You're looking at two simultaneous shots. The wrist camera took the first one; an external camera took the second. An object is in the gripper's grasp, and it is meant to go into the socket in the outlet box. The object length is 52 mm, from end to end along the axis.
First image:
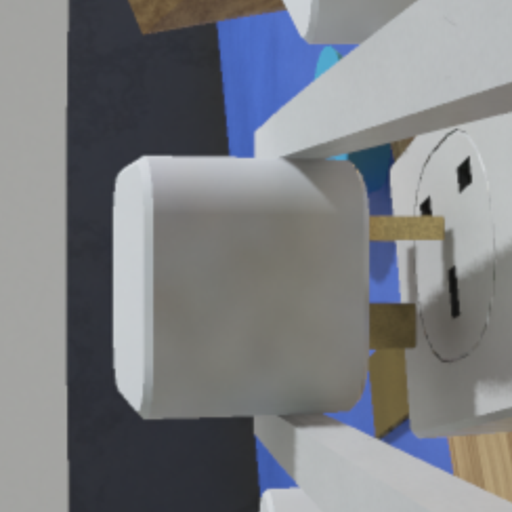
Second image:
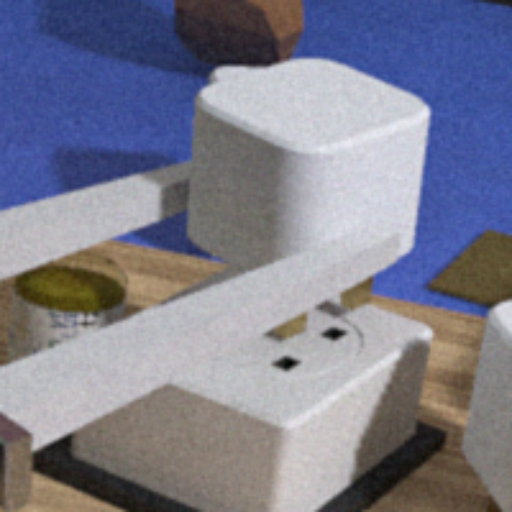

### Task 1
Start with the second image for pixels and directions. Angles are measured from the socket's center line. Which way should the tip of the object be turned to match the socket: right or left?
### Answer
Left

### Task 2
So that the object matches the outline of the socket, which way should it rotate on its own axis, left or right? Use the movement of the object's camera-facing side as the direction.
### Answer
right

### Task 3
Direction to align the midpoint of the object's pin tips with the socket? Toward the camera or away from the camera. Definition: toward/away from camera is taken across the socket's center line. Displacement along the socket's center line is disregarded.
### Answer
toward

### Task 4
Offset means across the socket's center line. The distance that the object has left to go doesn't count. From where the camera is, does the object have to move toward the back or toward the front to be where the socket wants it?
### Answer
front

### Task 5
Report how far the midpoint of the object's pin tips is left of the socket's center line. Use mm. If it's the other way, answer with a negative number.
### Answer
-3.3

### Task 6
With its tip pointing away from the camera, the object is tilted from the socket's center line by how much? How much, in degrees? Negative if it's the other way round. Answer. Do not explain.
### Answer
5

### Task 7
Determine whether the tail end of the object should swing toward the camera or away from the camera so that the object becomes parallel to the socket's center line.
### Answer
away

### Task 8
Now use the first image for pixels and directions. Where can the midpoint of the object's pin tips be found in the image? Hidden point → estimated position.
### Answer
[413, 282]

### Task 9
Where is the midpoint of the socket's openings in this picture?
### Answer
[449, 248]

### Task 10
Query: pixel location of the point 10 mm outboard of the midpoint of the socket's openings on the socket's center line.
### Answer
[393, 250]

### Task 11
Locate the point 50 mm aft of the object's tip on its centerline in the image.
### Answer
[135, 285]

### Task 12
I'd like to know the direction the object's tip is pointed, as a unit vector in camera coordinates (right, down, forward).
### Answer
[0.98, 0.00, 0.19]

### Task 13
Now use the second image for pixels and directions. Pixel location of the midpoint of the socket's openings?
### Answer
[274, 335]

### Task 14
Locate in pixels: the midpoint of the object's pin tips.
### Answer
[293, 303]

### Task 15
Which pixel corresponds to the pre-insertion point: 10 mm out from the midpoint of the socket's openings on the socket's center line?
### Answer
[280, 295]

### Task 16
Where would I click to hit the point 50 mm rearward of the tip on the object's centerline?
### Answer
[312, 106]

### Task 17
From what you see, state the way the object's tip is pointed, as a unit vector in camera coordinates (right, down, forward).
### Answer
[-0.06, 0.87, 0.49]

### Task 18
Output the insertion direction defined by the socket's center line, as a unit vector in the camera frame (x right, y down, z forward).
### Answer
[-0.12, 0.91, 0.41]

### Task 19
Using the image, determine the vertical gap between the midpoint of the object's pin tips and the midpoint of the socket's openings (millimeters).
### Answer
2.9 mm

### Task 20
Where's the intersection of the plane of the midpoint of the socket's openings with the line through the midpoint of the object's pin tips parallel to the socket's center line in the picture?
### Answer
[292, 314]

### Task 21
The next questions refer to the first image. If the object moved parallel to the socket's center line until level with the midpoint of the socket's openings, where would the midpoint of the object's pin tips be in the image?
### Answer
[429, 282]
